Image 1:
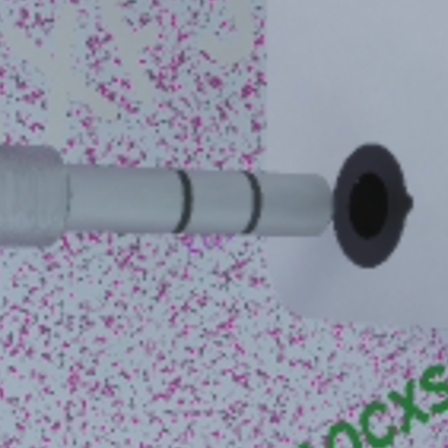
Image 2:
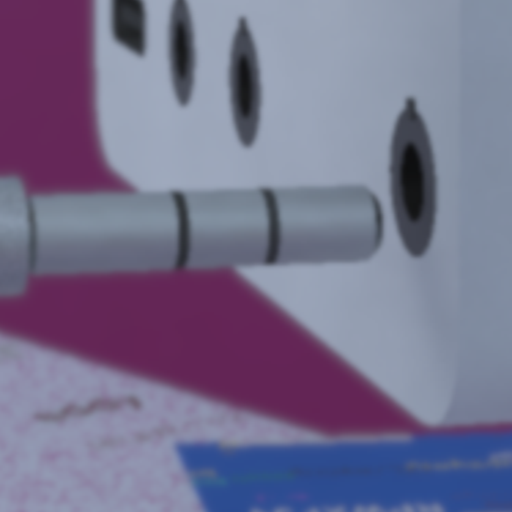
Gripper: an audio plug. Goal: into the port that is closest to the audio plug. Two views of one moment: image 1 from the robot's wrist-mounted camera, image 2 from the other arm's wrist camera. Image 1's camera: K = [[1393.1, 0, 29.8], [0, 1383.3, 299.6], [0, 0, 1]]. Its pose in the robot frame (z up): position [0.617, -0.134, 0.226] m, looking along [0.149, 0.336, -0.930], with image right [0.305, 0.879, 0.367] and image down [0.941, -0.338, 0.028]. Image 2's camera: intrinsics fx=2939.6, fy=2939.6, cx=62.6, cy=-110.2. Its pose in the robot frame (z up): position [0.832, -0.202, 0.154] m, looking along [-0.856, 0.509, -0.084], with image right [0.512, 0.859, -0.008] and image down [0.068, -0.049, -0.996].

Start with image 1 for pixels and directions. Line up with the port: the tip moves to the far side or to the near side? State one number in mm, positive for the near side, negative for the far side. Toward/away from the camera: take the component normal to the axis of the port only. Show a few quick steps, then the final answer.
Image 1: tip at [322, 205], port at [368, 205]
Image 2: tip at [375, 222], port at [412, 182]
Let g be the gap along the axis, d the offset away from image 1's camera, and s the offset downward in image 1
s ≈ 0.1 mm
In image 1 it looks 4.5 mm out along the axis: 0.82 g + 0.57 d = 4.5
In image 2 it looks 3.2 mm across the axis (down is positive): 0.97 d + 0.24 s = 3.2
Solving: g = 3.2 mm, d = 3.3 mm
Final answer: +3.3
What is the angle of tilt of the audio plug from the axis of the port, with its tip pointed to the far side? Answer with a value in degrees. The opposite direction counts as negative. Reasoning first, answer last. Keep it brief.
If it were straight, the audio plug would be seen about 57° from end-on
It's seen about 56° from end-on
Its rear end leans 57 - 56 = 1° to the near side, so its tip points to the far side
Final answer: +1
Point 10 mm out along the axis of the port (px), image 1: [281, 203]
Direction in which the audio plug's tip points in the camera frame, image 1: [0.93, 0.00, 0.38]
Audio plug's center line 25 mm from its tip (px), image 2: [79, 233]
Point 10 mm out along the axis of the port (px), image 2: [296, 187]
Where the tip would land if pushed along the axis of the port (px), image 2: [412, 221]
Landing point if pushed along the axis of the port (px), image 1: [349, 206]
